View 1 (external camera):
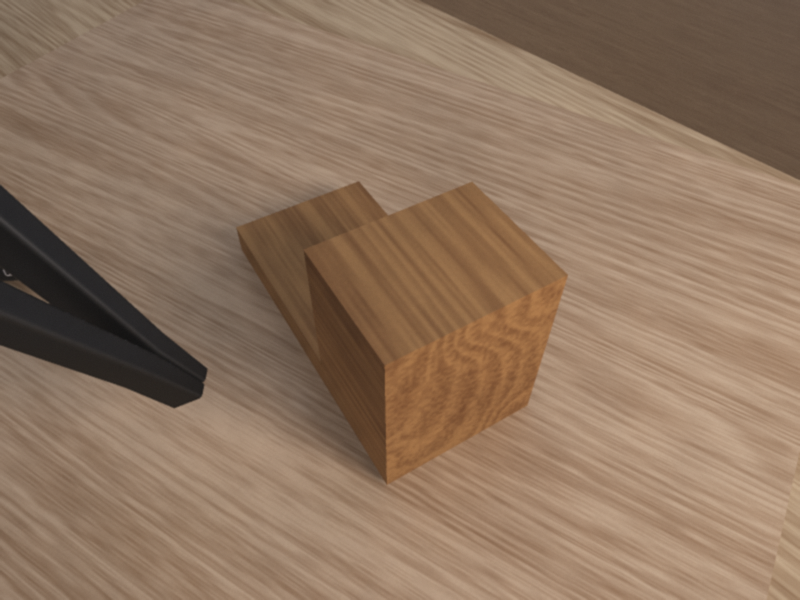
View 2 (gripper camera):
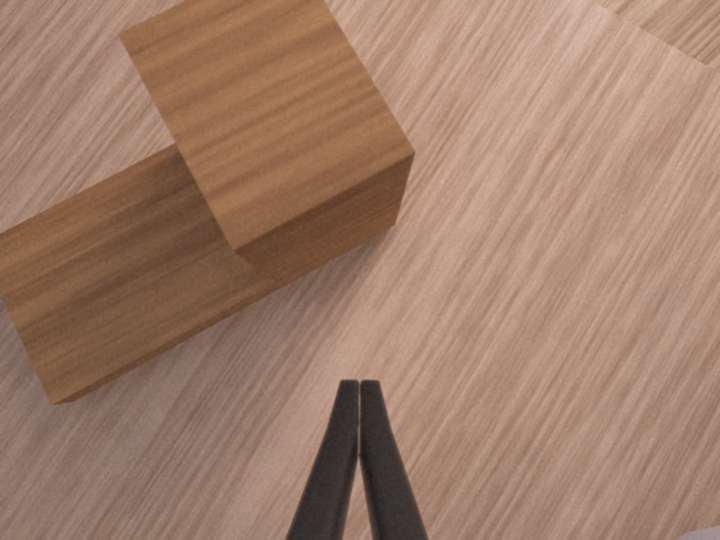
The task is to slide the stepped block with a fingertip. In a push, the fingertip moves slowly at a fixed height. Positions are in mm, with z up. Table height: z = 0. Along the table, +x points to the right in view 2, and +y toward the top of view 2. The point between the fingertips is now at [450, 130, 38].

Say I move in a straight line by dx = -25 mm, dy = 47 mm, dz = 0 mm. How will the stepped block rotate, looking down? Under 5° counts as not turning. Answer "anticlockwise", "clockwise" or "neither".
neither

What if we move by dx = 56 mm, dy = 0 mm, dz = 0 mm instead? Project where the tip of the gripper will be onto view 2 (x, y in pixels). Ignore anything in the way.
[597, 398]

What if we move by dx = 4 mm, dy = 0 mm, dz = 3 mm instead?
[376, 399]

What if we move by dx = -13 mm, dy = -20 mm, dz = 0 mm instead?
[300, 486]

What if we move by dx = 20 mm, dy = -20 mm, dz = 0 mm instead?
[445, 487]

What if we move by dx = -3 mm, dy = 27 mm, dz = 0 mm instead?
[347, 284]

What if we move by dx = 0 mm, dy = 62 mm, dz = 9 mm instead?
[359, 134]

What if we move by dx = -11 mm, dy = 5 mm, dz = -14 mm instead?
[318, 373]

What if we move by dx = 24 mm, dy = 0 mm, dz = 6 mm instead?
[467, 400]
